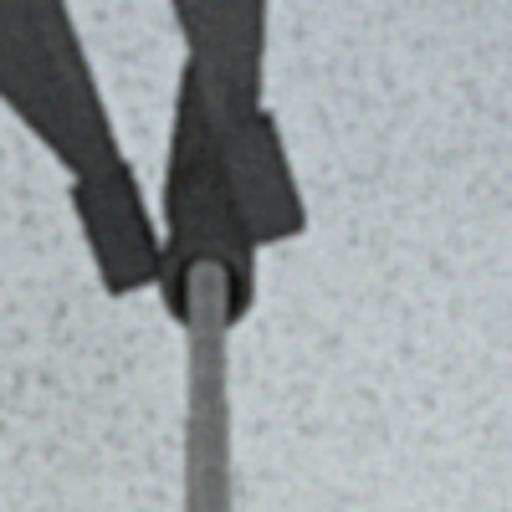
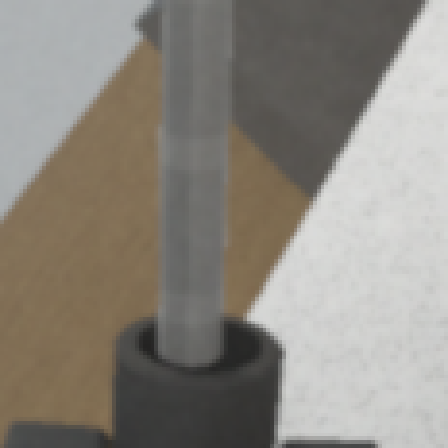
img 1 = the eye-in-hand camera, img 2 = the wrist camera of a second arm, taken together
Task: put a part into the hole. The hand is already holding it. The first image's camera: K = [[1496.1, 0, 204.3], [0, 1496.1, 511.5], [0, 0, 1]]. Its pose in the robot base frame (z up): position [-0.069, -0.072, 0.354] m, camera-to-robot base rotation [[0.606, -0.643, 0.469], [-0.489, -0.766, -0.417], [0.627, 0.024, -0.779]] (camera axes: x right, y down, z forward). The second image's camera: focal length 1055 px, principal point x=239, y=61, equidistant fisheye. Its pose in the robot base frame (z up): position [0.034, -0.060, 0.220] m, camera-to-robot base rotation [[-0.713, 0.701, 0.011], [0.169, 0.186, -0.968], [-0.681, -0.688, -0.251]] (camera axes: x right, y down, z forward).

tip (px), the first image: x=207, y=276
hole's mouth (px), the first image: x=207, y=290
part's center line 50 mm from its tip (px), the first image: x=207, y=417
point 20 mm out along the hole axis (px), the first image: x=204, y=344
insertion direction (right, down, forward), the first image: [0.02, -0.49, 0.87]
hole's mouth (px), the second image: x=199, y=343
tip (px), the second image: x=190, y=351
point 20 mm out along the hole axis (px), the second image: x=213, y=105
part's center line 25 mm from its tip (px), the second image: x=196, y=42
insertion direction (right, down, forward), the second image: [-0.06, 0.98, 0.18]
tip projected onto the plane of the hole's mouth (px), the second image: x=190, y=354
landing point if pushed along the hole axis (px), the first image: x=207, y=275
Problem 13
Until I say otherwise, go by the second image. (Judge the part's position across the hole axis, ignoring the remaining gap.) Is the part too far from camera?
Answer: No
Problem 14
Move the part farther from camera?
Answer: Yes
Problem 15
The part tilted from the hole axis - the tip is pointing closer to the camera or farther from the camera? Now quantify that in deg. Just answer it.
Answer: farther, 1°
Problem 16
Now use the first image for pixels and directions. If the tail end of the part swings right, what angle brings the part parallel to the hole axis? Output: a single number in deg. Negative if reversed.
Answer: -1
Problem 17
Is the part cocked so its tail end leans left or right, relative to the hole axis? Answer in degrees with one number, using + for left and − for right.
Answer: -1
